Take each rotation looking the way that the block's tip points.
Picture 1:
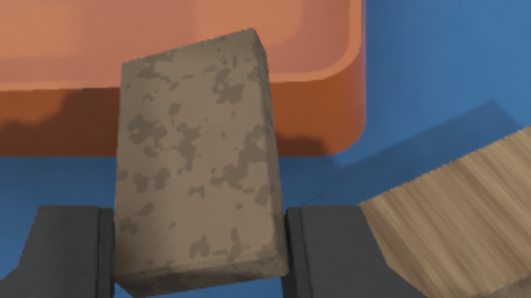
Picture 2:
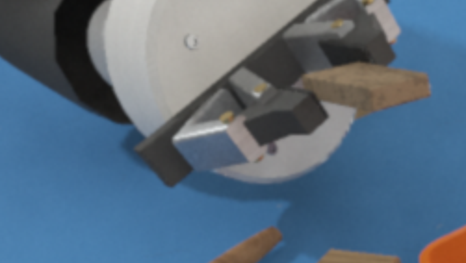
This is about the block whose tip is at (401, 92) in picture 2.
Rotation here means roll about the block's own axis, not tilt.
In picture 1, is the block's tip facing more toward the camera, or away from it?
Away

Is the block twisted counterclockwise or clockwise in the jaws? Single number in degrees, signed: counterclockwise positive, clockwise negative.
24

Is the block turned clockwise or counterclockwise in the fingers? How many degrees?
Counterclockwise, 24 deg
